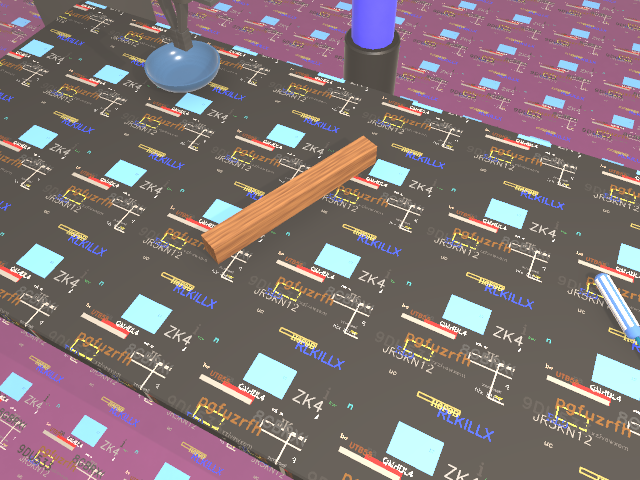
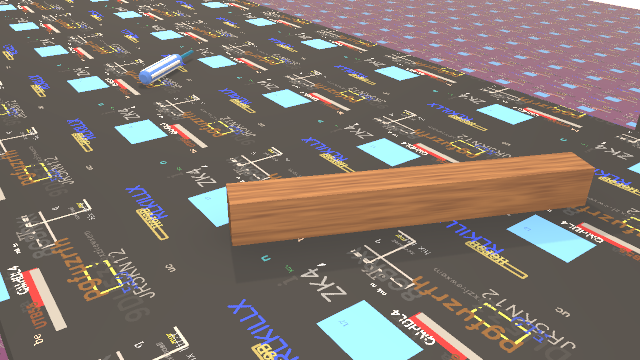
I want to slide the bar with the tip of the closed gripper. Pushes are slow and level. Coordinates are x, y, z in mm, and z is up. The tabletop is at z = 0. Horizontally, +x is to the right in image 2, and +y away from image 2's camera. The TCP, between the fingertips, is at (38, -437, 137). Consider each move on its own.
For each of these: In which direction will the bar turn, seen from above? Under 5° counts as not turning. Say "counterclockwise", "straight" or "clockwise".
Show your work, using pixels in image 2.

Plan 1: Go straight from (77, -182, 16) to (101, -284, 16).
Center of mass: (415, 195)
Path: (522, 147) to (609, 215)
Looking along the push, its line passes 112 mm left of the center of mass.
Pushing on the left turns it clockwise.
Answer: clockwise

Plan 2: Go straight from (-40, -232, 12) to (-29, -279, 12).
Center of mass: (415, 195)
Path: (382, 179) to (406, 214)
Looking along the push, its line passes 13 mm right of the center of mass.
Pushing on the right turns it counterclockwise.
Answer: counterclockwise

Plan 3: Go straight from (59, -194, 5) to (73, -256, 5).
Center of mass: (415, 195)
Path: (501, 167) to (547, 207)
Looking along the push, its line passes 92 mm left of the center of mass.
Pushing on the left turns it clockwise.
Answer: clockwise

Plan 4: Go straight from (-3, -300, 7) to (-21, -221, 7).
Center of mass: (415, 195)
Path: (452, 239) to (405, 178)
Looking along the push, its line passes 8 mm right of the center of mass.
Pushing on the right turns it counterclockwise.
Answer: counterclockwise

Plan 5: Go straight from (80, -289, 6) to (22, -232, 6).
Center of mass: (415, 195)
Path: (577, 232) to (467, 187)
Looking along the push, its line passes 49 mm right of the center of mass.
Pushing on the right turns it counterclockwise.
Answer: counterclockwise

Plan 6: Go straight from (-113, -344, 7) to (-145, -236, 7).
Center of mass: (415, 195)
Path: (269, 281) to (236, 185)
Looking along the push, its line passes 113 mm left of the center of mass.
Pushing on the left turns it clockwise.
Answer: clockwise

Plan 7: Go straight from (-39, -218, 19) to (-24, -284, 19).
Center of mass: (415, 195)
Path: (382, 162) to (416, 208)
Looking along the push, its line passes 9 mm right of the center of mass.
Pushing on the right turns it counterclockwise.
Answer: counterclockwise

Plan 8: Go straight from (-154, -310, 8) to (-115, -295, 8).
Center of mass: (415, 195)
Path: (206, 243) to (273, 230)
The line of the push goes through the center of mass.
That leaves almost no lever to turn it.
Answer: straight
